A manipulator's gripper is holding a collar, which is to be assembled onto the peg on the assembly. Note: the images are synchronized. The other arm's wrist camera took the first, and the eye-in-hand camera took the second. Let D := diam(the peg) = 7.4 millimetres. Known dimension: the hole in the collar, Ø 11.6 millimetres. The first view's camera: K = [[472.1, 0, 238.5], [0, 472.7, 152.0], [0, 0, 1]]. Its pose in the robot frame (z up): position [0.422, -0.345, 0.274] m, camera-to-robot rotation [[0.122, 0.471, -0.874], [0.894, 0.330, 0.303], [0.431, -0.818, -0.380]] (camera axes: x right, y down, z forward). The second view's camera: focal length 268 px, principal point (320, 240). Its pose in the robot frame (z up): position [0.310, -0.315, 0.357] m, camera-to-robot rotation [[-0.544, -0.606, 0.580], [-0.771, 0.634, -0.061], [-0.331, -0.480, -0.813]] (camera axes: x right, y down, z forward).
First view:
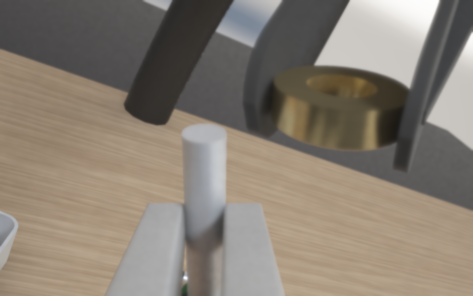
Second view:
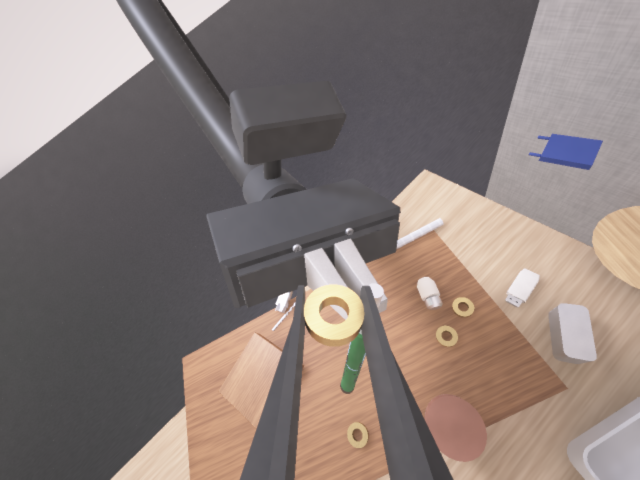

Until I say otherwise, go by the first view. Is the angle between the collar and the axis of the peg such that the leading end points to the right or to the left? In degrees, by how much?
left, 1.2°
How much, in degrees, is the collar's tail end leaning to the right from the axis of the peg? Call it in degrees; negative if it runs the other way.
1.2
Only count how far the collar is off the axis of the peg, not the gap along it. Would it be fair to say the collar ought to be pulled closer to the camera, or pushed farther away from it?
pulled
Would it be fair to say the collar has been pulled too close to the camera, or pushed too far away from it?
pushed
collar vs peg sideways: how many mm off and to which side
22 mm, right
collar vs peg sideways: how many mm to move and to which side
22 mm, left
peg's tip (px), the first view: (204, 133)
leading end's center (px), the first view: (336, 121)
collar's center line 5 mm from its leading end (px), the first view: (340, 94)
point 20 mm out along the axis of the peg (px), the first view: (202, 9)
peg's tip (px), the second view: (375, 290)
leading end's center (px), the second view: (333, 318)
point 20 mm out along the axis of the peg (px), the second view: (383, 260)
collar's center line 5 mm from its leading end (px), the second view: (333, 311)
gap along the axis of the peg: 1 mm
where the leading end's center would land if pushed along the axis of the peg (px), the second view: (333, 319)
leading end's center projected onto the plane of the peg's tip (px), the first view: (335, 125)
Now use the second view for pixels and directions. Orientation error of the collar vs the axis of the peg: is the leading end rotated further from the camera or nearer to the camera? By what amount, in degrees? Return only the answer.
further, 1.6°
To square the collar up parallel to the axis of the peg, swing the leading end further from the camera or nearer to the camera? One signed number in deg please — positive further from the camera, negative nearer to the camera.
-1.6
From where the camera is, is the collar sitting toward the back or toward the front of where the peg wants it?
front
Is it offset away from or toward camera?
Toward
